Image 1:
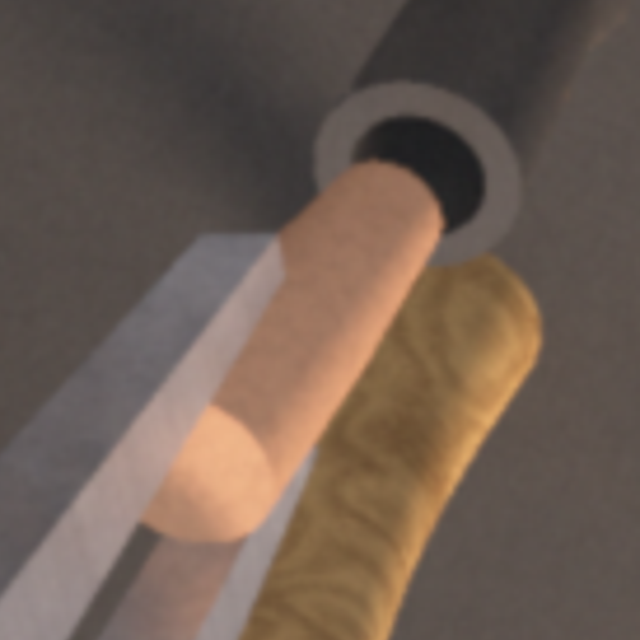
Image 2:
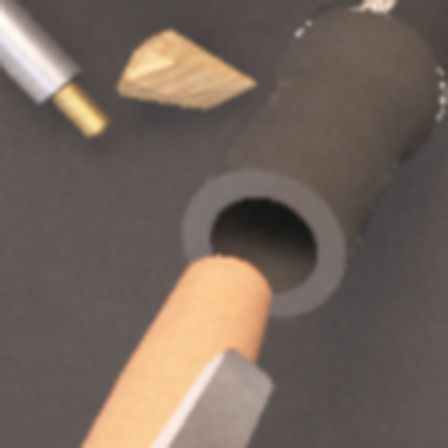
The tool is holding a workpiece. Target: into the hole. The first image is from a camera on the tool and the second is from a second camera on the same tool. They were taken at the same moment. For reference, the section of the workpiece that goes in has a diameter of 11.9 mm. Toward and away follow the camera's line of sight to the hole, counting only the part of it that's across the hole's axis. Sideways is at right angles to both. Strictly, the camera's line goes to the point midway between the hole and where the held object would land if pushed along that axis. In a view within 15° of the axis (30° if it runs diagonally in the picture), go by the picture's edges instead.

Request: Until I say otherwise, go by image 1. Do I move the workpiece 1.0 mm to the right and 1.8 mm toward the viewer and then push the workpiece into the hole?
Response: Not yet. That move goes the wrong way. Swing the workpiece's back end 5° to the right, pivoting on its tip. Move the workpiece 1.0 mm to the right and 1.8 mm away from the viewer. Then slide it straight in.
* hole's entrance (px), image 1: (417, 176)
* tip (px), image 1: (384, 213)
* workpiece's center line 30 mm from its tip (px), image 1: (239, 400)
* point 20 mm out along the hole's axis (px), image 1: (356, 288)
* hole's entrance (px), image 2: (264, 246)
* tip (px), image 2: (226, 295)
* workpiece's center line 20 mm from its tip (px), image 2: (181, 396)
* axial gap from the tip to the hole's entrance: 10.8 mm
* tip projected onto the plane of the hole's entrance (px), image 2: (251, 255)
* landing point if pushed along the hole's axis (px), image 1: (416, 156)
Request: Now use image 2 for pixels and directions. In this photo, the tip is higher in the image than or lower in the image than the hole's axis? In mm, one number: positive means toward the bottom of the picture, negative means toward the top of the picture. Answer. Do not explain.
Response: 1.2
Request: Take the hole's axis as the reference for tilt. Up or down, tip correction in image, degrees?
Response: Down 5°
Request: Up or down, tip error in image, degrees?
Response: Up 5°
